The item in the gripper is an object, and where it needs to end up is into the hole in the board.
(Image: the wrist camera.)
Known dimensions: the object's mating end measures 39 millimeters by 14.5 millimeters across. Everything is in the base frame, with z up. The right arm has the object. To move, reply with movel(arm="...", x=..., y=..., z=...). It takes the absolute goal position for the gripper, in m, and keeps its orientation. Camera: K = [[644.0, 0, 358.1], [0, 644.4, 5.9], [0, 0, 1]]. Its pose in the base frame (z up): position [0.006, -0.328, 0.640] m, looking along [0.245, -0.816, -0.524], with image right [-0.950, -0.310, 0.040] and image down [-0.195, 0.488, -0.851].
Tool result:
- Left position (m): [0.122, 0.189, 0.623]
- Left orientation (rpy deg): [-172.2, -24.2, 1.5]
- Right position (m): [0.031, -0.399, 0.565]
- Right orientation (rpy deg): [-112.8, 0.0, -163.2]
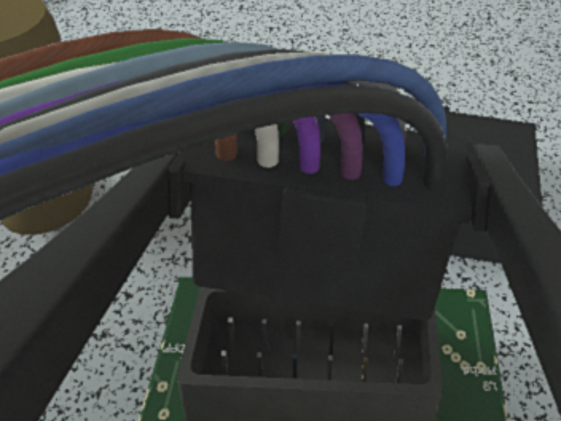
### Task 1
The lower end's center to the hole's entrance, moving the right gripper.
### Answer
movel(arm="right", x=0.030, y=-0.394, z=0.553)
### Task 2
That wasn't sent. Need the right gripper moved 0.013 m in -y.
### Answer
movel(arm="right", x=0.031, y=-0.412, z=0.565)
